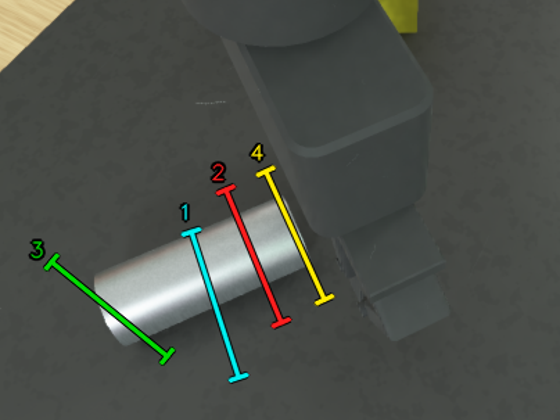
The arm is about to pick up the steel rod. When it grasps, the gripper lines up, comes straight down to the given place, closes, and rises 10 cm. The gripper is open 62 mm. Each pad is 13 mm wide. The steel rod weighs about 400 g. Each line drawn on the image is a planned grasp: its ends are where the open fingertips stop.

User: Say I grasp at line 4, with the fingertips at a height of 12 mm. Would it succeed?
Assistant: Yes
